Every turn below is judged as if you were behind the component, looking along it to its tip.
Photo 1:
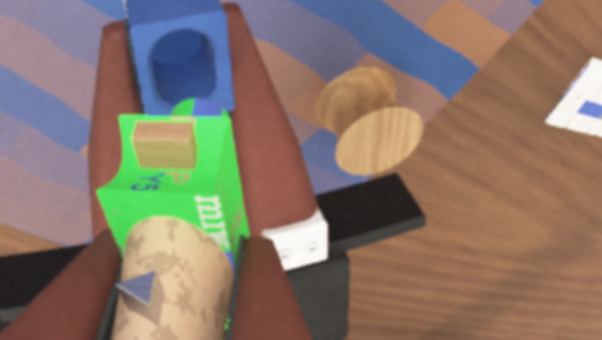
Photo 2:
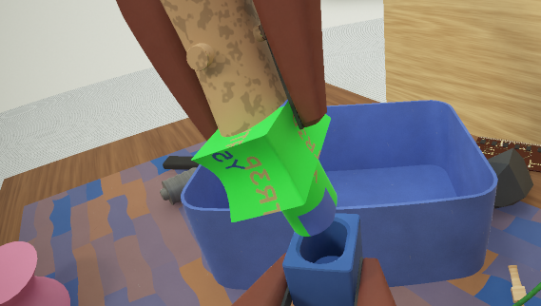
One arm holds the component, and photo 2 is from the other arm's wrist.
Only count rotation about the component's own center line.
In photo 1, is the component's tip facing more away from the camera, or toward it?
Away
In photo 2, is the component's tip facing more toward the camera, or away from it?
Away
